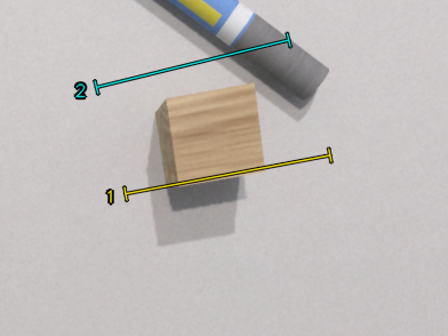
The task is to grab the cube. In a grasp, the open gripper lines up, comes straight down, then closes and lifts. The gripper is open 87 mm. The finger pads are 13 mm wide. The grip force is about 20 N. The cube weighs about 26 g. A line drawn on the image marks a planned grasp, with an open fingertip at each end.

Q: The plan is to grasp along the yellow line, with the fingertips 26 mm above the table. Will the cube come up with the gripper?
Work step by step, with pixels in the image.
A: Open fingertips: (125, 193) and (330, 155)
Way in: clear.
The fingers overlap it by 10 mm from their tips.
Width at the pads: 35 mm
Once gripped, the pads press on it head-on.
Weight: about 26 g
Center of mass: (206, 140), 15 mm horizontally from the middle of where it's gripped
The pads can hold that.
Answer: Yes
